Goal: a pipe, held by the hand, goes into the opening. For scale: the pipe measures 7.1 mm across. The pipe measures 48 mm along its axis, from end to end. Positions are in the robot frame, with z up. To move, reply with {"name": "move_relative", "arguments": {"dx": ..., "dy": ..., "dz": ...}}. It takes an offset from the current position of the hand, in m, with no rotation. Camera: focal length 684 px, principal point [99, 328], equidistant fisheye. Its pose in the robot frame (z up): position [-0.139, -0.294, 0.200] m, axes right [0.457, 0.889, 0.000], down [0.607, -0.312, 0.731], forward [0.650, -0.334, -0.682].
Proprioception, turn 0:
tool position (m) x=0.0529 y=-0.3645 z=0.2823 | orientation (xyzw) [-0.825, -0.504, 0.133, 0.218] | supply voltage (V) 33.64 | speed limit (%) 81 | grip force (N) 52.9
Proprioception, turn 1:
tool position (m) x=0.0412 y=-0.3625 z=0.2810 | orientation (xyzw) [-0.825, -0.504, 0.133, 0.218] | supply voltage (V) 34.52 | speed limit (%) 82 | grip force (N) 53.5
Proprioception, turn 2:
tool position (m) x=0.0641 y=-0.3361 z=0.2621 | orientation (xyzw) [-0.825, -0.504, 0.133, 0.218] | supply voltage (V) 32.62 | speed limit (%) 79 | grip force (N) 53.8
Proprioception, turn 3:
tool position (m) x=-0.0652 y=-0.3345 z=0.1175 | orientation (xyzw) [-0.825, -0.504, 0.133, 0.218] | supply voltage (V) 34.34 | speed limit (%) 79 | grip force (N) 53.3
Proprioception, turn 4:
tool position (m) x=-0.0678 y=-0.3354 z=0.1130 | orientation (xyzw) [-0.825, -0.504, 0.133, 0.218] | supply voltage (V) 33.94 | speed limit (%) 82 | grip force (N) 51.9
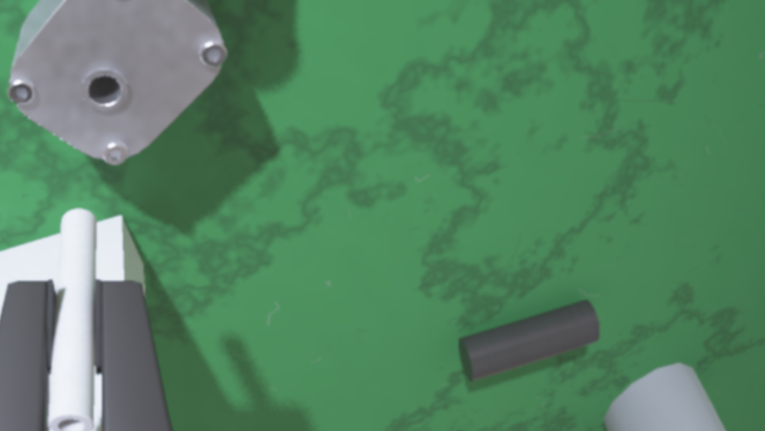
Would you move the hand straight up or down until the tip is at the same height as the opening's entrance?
{"name": "move_relative", "arguments": {"dx": 0.0000, "dy": 0.0000, "dz": -0.0333}}

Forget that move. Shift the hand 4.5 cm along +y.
{"name": "move_relative", "arguments": {"dx": 0.0000, "dy": 0.0450, "dz": 0.0000}}
